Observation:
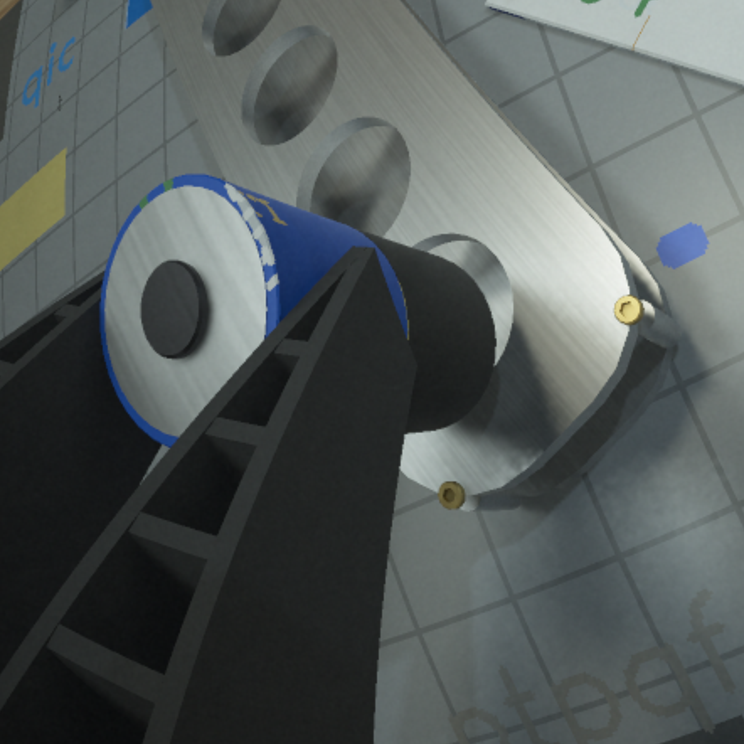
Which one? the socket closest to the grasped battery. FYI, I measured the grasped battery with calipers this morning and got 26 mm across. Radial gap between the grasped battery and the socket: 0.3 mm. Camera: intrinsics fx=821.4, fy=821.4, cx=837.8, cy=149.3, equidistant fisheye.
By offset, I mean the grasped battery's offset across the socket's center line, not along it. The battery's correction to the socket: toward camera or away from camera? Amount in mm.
Away from camera, 4 mm.
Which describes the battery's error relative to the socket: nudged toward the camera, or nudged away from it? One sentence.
It's nudged toward the camera.
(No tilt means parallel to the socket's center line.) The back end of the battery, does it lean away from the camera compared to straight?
No
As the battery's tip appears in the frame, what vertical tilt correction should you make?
Tip tilted down
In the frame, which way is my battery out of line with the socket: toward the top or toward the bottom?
bottom
